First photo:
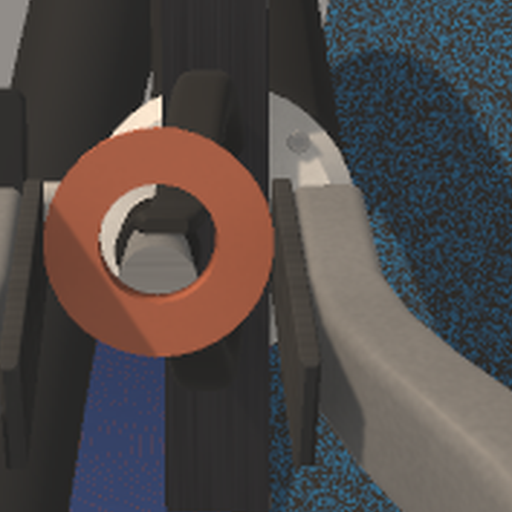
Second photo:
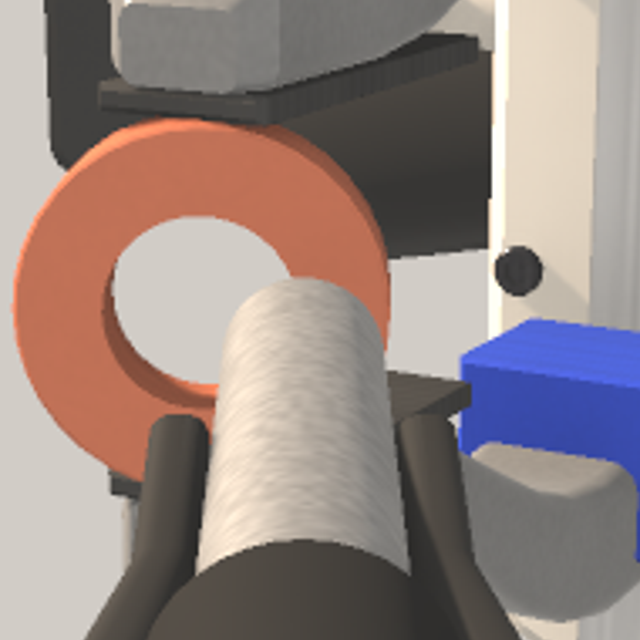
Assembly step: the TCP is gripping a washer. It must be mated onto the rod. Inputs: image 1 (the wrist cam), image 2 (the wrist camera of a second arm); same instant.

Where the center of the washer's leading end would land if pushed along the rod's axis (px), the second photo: (193, 358)
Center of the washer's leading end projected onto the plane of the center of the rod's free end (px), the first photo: (158, 230)
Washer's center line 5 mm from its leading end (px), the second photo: (206, 296)
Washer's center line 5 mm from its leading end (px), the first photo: (158, 242)
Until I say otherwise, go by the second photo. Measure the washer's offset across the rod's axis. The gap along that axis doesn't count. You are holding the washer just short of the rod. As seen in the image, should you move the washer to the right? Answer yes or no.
Yes
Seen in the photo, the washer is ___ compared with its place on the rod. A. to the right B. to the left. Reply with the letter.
B
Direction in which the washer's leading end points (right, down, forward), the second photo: [-0.04, 0.29, -0.96]
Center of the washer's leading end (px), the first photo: (157, 237)
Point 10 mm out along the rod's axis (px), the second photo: (303, 315)
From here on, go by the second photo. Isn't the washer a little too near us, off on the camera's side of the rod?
No
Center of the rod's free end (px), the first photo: (157, 286)
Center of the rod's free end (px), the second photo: (303, 356)
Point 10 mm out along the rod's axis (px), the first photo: (157, 295)
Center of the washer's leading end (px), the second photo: (200, 313)
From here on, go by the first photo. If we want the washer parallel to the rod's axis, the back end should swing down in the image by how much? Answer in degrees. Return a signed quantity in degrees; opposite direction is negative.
-3
